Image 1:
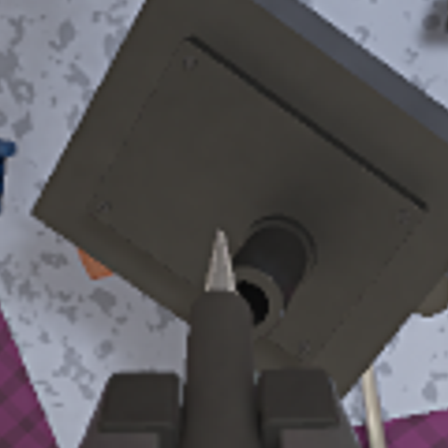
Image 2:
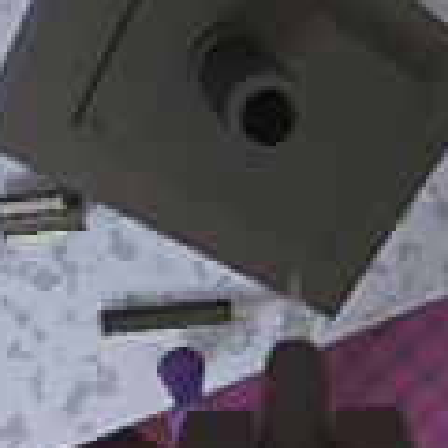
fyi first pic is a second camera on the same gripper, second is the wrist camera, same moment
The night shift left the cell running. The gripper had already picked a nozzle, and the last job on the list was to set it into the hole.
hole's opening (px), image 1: (244, 304)
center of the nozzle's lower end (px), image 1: (220, 232)
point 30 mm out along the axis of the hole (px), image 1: (220, 341)
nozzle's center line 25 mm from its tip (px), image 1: (220, 270)
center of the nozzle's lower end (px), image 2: (295, 278)
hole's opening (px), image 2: (268, 117)
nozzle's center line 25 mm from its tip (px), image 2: (295, 317)
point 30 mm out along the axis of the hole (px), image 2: (295, 151)
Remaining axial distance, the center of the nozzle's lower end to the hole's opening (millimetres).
Can't tell exactly from this far: about 15 to 41 mm. A closer look would help.
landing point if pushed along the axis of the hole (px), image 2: (267, 228)
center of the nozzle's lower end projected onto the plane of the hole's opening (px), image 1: (248, 203)
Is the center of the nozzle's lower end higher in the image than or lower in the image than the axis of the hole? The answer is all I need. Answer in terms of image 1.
higher
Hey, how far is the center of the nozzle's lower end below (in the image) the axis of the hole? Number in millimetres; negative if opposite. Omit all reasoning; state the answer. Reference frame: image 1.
-29
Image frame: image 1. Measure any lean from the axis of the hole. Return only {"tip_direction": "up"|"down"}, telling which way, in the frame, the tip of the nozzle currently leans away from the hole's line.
{"tip_direction": "up"}
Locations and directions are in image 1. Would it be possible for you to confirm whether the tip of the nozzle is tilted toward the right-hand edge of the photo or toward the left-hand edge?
It is tilted toward the left-hand edge.
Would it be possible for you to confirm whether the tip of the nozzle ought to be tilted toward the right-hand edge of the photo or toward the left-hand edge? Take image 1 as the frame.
It ought to be tilted toward the right-hand edge.
